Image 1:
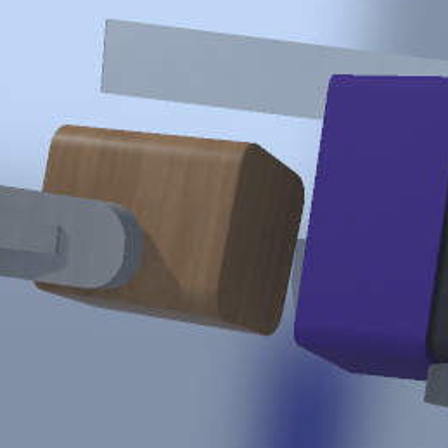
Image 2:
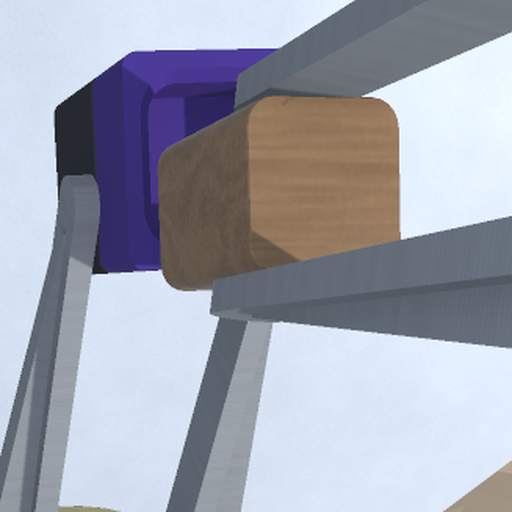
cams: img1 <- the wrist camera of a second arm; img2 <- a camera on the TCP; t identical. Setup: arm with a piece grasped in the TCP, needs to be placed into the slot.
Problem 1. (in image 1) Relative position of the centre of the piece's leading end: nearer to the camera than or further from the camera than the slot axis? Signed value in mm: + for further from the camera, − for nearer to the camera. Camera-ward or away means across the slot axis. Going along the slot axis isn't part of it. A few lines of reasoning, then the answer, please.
Image 1: leading end at (263, 245), slot at (344, 237)
Image 2: leading end at (225, 217), slot at (225, 158)
Let g be the gap along the axis, d the offset away from image 1's camera, and s the offset downward in image 1
s ≈ 1.4 mm
In image 1 it looks 8.8 mm out along the axis: 0.96 g - 0.27 d = 8.8
In image 2 it looks 7.1 mm across the axis (down is positive): -0.9 d - 0.44 s = 7.1
Solving: g = 6.8 mm, d = -8.6 mm
Final answer: -8.6
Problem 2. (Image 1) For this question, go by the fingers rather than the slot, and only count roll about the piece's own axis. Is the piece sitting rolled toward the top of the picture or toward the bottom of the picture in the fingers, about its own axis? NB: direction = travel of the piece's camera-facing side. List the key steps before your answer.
Across its leading end, its midline runs from (246, 329) to (280, 160)
Square in the fingers, that would run from (252, 329) to (274, 157)
So it's rolled about 9° toward the top of the picture
Final answer: Up
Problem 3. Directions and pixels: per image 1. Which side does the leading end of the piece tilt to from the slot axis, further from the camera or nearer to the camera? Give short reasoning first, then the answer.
Leading end at (263, 245)
10 mm back along its center line: (184, 234)
If it were straight, that would be at (180, 239)
The difference has a component of 2.9 px further from the camera
At about 3.46 px/mm, that's 2.9 / 3.46 = 0.8 mm
Its rear end leans asin(0.8 / 10) = 5° that way, so its leading end points nearer to the camera
Final answer: Nearer
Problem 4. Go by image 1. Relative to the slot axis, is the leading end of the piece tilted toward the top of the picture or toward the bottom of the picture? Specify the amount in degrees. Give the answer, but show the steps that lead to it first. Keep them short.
Leading end at (263, 245)
10 mm back along its center line: (184, 234)
If it were straight, that would be at (180, 239)
The difference has a component of 5.0 px toward the top of the picture
At about 8.99 px/mm, that's 5.0 / 8.99 = 0.6 mm
Its rear end leans asin(0.6 / 10) = 3° that way, so its leading end points toward the bottom of the picture
Final answer: Down, 3°
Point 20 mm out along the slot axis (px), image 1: (185, 227)
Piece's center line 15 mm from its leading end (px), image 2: (284, 198)
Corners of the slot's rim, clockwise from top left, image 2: (150, 81), (294, 77), (296, 232), (156, 240)
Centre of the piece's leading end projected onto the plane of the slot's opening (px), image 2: (205, 221)
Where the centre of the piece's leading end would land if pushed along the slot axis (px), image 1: (321, 249)
